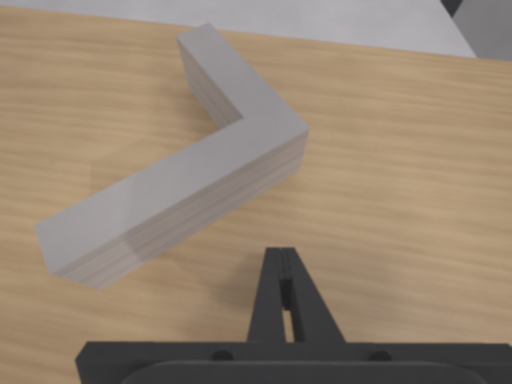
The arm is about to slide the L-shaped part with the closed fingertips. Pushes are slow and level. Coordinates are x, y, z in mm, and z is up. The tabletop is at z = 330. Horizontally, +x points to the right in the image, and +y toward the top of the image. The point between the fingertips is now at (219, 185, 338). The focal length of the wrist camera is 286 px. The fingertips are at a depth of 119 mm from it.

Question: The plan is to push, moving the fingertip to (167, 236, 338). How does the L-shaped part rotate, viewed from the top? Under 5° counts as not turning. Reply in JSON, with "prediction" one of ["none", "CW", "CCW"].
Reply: {"prediction": "CW"}

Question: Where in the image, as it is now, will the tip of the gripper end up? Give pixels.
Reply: (171, 158)

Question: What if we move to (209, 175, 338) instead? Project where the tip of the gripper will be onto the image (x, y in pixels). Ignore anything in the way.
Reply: (255, 286)

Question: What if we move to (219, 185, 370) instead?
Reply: (287, 237)

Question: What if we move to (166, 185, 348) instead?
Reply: (146, 255)
